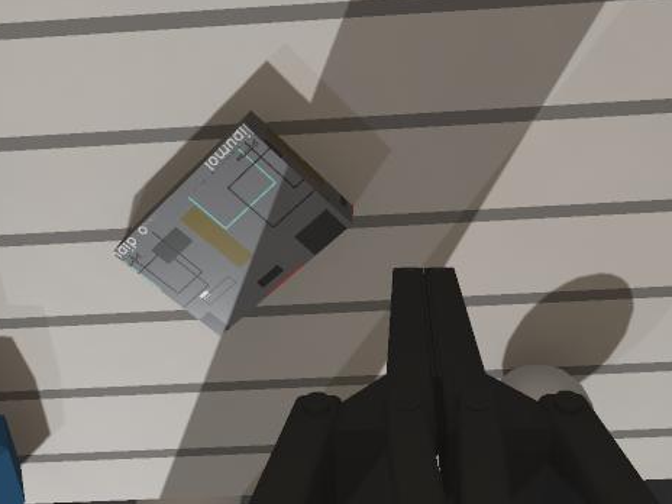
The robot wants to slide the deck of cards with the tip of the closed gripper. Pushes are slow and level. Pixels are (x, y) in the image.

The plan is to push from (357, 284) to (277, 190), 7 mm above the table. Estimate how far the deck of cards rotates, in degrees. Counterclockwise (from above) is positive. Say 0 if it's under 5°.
39
